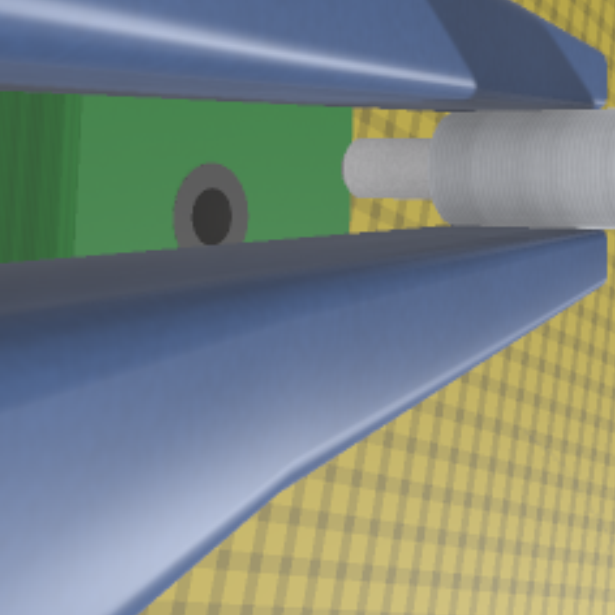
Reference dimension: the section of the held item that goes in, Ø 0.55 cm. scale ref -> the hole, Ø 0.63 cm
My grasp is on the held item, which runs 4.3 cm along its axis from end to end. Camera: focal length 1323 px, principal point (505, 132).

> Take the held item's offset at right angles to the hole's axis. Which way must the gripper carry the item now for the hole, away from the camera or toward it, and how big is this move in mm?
Away from the camera, 10.2 mm.
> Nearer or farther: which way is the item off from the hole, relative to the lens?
Nearer
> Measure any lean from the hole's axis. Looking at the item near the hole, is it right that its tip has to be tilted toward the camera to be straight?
No
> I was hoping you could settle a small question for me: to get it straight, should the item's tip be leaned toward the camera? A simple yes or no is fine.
No
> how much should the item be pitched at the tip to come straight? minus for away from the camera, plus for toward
-2°
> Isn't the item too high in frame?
Yes
